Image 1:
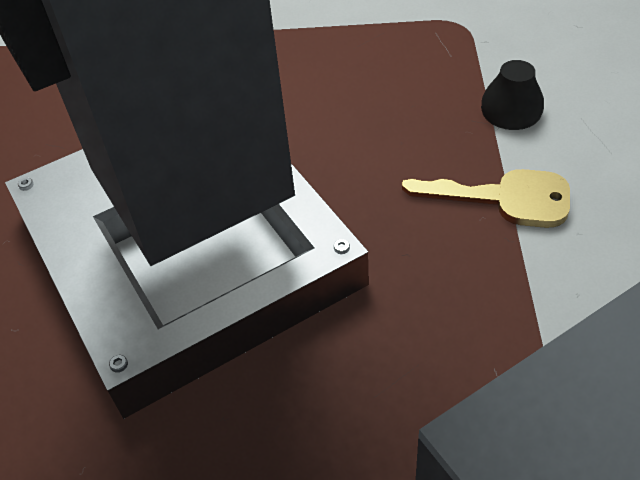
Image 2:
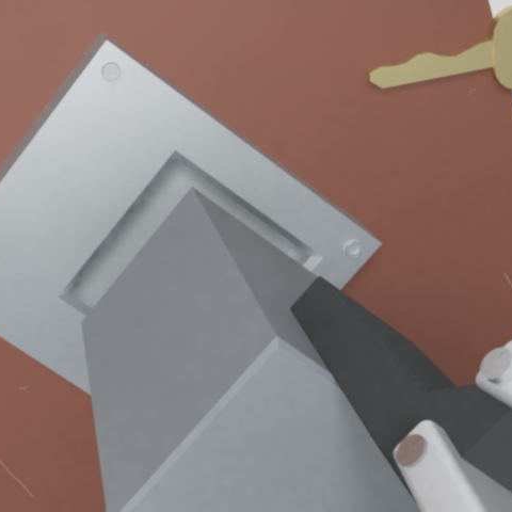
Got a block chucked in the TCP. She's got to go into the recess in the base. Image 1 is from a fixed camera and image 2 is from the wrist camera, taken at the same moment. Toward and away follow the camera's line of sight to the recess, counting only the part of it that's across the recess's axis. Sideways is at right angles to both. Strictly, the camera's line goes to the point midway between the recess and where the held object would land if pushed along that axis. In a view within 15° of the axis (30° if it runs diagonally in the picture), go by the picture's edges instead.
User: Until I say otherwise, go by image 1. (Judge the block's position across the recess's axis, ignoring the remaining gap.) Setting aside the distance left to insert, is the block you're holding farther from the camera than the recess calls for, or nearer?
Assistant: Farther
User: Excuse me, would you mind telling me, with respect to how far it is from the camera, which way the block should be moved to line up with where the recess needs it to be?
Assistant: Nearer the camera
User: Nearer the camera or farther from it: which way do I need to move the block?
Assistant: Nearer the camera.
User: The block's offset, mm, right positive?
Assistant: 1.1 mm
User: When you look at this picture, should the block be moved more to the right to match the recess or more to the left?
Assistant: left
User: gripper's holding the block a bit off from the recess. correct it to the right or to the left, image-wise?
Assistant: to the left
